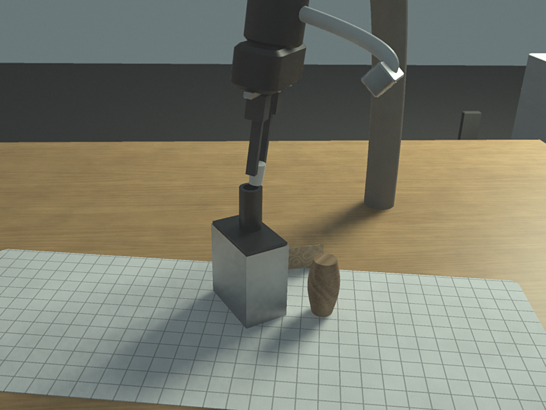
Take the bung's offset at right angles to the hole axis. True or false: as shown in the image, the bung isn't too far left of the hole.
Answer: True

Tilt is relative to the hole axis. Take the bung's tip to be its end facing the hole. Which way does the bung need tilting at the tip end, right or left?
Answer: Right
